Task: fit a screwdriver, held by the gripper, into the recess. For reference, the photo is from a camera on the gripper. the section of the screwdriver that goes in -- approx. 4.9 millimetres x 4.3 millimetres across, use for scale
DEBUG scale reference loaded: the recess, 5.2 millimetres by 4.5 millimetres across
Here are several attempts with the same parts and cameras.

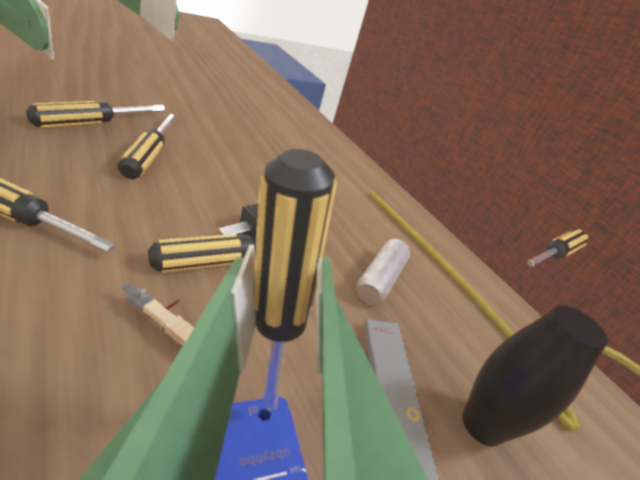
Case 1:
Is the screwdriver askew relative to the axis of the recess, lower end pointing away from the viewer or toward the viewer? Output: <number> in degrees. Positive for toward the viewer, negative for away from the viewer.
-3.4

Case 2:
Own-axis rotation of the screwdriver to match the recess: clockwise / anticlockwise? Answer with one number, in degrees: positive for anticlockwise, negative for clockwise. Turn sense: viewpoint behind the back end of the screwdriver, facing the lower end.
13.6

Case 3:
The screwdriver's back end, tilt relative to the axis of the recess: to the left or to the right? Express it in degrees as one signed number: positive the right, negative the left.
-6.0

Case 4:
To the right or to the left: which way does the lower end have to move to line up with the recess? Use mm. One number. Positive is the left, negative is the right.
0.6

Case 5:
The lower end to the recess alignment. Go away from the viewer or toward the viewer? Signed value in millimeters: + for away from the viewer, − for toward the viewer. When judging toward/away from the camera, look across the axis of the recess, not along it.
0.9

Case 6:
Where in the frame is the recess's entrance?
(264, 414)

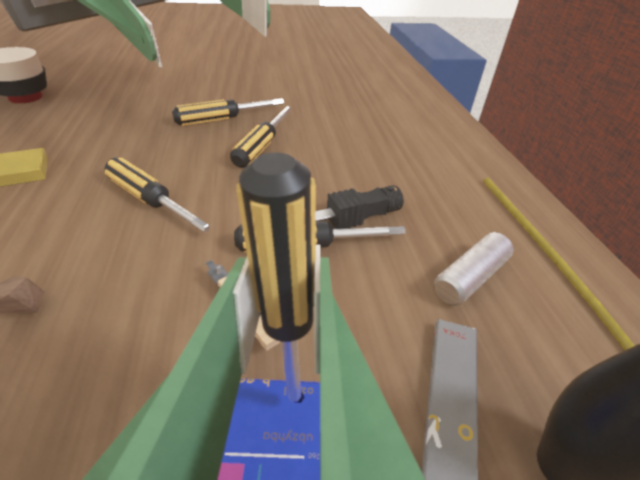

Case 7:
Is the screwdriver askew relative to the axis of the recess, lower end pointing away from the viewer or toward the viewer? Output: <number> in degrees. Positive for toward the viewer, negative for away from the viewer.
-0.1

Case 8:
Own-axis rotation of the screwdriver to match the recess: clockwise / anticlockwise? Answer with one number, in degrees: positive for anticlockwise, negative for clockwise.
-1.2

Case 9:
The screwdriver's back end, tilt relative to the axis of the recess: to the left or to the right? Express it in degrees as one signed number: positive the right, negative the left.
-2.9

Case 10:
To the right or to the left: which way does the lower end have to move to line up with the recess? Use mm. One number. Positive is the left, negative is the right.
-1.4

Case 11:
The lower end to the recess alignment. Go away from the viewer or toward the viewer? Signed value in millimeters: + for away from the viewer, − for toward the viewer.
3.6

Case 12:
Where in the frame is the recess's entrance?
(298, 396)

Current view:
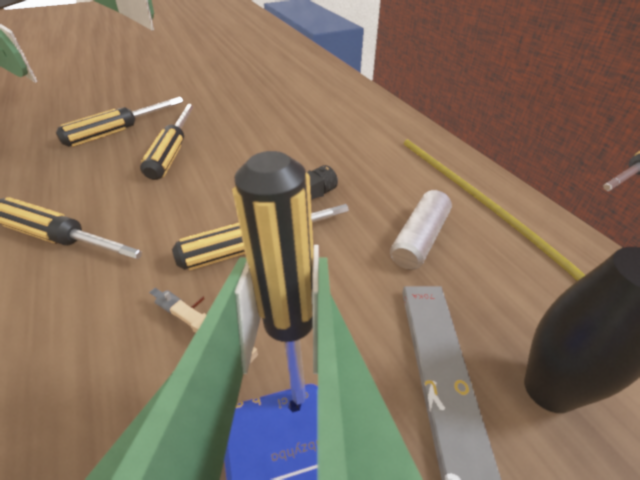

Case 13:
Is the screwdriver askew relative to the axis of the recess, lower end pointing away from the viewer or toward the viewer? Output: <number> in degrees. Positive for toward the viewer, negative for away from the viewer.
2.4

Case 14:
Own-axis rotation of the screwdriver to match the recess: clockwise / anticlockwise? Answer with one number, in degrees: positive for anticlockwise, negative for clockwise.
0.6

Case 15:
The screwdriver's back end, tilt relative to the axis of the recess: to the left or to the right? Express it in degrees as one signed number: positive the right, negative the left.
-1.9

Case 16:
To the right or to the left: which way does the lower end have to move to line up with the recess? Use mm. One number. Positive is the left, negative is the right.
1.8

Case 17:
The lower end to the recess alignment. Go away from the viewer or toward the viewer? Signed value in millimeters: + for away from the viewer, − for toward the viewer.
-1.7

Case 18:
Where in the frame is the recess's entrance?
(294, 405)

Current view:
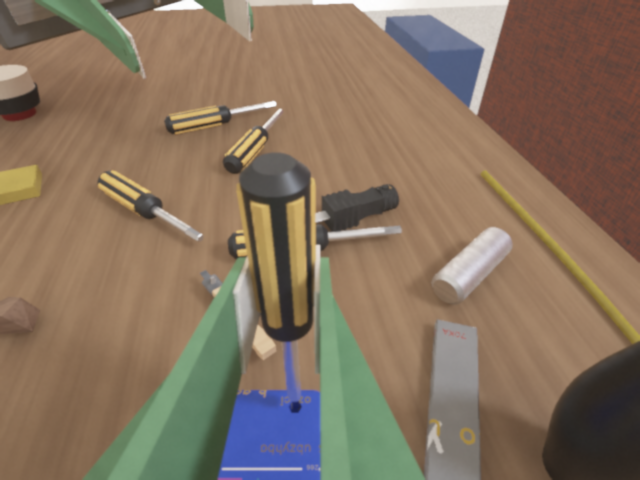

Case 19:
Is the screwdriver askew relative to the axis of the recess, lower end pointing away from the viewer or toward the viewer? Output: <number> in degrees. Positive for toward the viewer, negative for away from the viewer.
0.0

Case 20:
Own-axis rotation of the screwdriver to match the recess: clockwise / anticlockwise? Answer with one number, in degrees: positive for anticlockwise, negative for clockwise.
0.0

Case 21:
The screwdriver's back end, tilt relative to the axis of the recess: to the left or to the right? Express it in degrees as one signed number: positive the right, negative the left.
0.0

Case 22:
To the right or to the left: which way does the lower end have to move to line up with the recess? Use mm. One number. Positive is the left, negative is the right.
0.0

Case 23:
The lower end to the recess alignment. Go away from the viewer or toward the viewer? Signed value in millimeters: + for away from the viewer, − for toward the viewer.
0.0

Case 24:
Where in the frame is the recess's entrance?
(295, 406)

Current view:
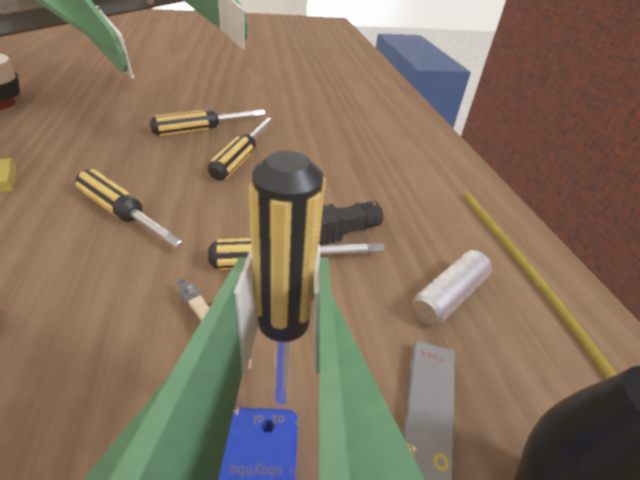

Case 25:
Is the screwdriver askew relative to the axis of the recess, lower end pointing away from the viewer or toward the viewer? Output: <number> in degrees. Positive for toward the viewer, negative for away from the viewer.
0.0

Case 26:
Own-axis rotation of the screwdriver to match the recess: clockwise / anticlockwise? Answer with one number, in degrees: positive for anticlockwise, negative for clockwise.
-14.8

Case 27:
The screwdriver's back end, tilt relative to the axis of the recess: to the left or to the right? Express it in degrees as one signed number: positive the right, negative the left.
0.0

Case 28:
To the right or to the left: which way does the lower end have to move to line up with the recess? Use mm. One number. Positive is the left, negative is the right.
4.8

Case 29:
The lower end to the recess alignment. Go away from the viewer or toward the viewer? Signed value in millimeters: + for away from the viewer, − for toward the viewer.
-4.8

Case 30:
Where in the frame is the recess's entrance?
(268, 426)

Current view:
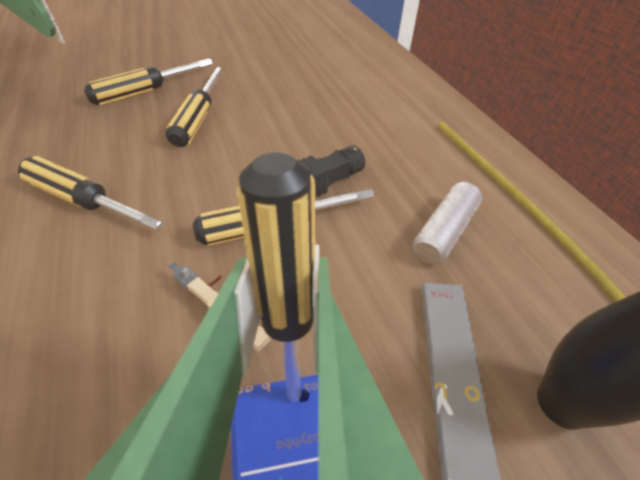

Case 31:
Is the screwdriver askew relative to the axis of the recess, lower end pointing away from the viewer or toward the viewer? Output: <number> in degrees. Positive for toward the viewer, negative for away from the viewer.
6.6

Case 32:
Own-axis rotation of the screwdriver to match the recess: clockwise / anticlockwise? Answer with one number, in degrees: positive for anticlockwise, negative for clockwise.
0.8

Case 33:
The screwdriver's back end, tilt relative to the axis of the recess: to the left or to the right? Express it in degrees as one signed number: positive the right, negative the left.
-1.3

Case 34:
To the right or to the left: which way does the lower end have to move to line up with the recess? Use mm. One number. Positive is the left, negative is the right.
-3.2

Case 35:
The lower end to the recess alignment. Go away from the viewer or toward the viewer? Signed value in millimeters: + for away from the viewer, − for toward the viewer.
0.2

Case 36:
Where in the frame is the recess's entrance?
(303, 395)

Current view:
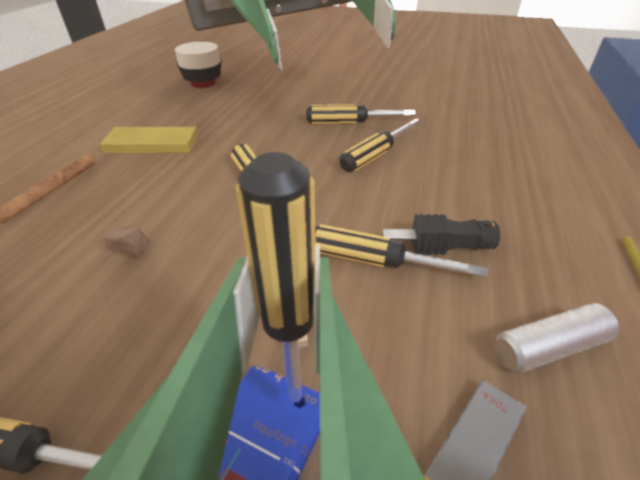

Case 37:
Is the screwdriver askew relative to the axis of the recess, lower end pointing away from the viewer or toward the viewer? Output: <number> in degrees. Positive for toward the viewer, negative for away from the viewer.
0.0

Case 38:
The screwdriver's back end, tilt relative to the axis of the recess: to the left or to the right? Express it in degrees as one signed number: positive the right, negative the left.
0.0

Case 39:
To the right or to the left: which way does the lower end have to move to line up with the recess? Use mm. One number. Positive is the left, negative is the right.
-1.4

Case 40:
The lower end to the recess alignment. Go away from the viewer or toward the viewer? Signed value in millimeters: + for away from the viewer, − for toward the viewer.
3.6

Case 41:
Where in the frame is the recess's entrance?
(299, 401)

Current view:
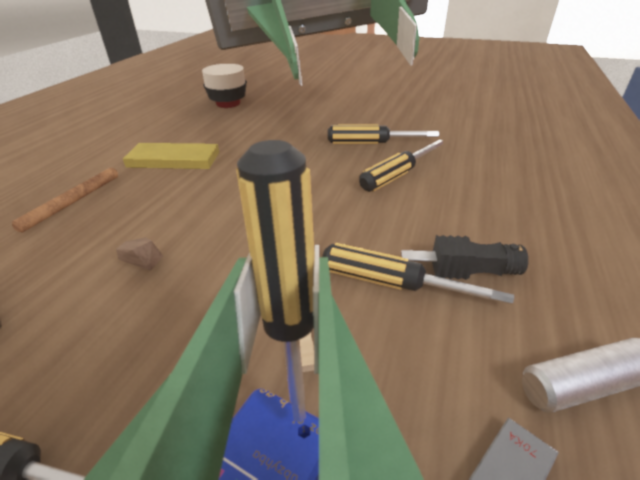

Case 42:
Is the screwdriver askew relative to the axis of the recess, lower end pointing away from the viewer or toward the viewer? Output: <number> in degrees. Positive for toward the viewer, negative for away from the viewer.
4.6

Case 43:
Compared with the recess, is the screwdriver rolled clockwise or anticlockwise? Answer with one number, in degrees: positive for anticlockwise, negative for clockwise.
8.4

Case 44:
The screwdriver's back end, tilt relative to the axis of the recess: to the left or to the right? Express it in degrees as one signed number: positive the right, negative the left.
-0.6

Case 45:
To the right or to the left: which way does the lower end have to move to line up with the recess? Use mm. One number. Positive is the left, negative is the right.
-1.2

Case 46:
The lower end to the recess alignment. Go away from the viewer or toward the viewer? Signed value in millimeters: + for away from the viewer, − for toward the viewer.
-0.8

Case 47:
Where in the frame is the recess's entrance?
(304, 431)
